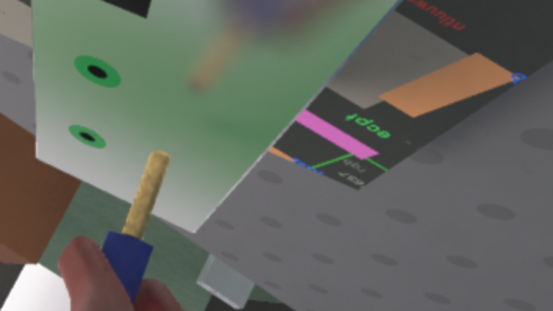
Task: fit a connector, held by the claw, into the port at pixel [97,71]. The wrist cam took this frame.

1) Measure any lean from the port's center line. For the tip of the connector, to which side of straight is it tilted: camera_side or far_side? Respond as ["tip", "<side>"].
["tip", "camera_side"]
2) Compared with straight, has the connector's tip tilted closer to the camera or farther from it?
Closer to the camera.
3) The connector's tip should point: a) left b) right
b
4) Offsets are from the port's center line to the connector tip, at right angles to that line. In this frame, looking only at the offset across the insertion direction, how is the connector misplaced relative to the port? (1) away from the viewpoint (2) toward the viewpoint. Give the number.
1
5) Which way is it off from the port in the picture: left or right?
Right
